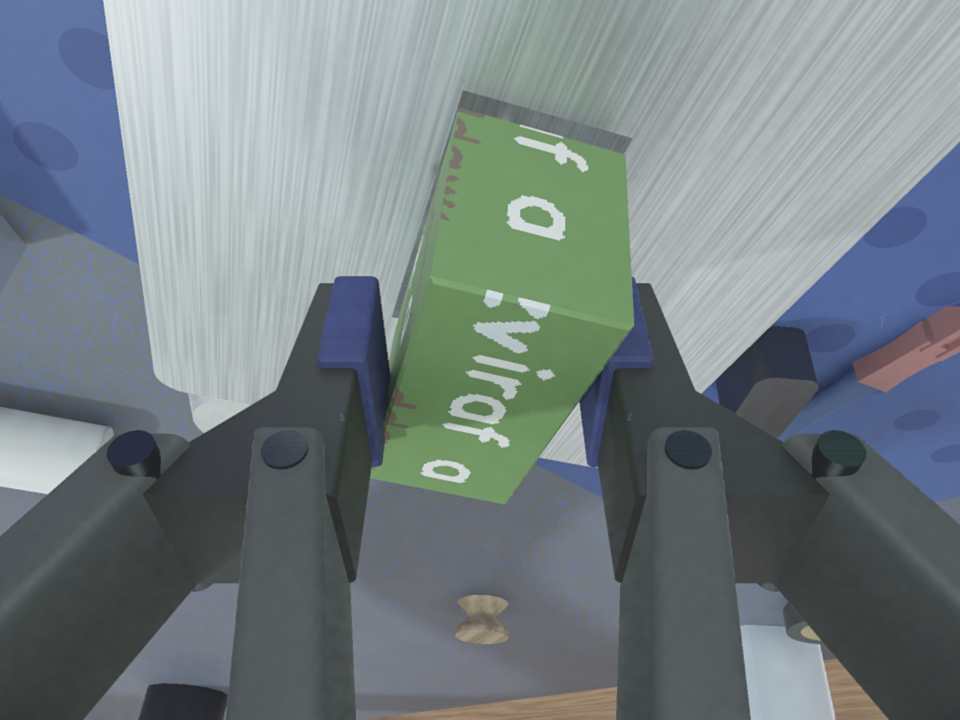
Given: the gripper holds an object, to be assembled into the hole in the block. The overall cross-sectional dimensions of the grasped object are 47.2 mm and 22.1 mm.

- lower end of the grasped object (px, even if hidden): (492,253)
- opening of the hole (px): (494,240)
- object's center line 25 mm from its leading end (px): (478,390)
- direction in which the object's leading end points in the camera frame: [0.08, -0.81, 0.59]
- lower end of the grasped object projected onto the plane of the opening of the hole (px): (493,241)

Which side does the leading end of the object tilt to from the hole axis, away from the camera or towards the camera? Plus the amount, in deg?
away, 1°

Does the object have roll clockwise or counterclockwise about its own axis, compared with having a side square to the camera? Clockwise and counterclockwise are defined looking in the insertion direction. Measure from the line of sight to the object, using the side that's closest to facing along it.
clockwise

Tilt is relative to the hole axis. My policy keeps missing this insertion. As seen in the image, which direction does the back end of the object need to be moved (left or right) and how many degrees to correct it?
Right, 2 degrees

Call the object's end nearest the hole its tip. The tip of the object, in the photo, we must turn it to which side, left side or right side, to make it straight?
left

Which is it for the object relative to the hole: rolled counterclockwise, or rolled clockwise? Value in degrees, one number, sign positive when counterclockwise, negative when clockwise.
1

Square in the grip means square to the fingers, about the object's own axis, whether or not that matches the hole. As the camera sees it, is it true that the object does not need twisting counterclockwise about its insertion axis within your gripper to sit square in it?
No
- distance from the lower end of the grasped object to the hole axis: 0 mm
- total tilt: 2°
